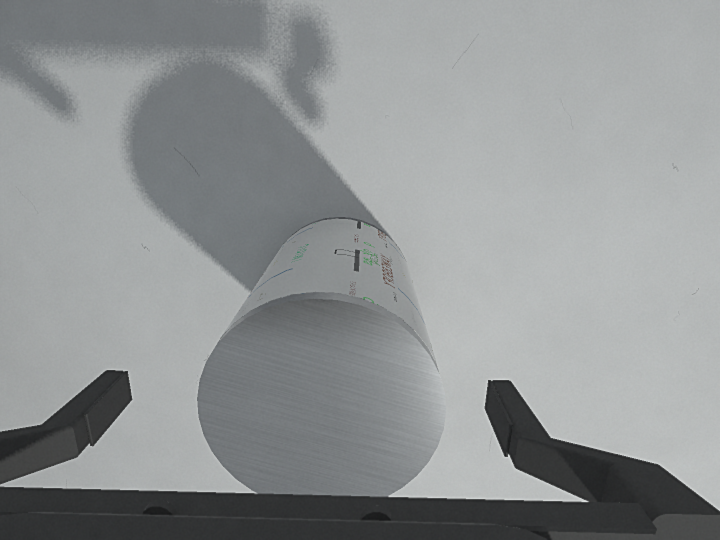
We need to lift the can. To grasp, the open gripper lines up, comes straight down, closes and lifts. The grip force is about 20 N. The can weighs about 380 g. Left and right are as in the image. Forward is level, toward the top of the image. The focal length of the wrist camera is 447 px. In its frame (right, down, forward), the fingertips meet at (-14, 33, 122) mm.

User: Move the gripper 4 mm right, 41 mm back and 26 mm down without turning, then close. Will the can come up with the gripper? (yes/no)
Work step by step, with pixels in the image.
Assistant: Open fingertips: (196, 442) and (468, 449)
Their height above the table: 91 mm
Way in: clear.
The fingers overlap it by 19 mm from their tips.
They meet a corner or a slope.
That's too steep for friction to hold.
Answer: no

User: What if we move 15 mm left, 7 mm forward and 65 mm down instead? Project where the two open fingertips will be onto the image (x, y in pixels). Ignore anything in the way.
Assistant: (171, 279) and (410, 285)

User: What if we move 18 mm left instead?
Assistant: (66, 384) and (421, 393)

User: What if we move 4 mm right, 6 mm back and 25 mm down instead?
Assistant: (181, 358) and (476, 365)

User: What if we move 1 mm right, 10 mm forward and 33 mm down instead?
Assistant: (177, 303) and (466, 310)
